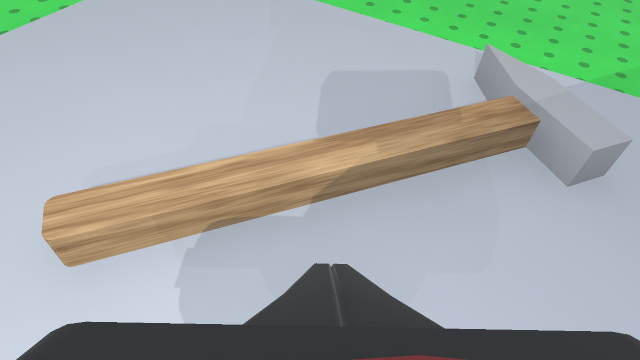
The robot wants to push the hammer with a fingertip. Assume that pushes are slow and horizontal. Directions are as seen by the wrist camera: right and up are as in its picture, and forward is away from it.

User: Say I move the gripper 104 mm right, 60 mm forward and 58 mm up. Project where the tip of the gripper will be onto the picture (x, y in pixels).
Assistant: [533, 131]

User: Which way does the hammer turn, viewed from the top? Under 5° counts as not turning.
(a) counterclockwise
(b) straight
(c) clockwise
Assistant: b
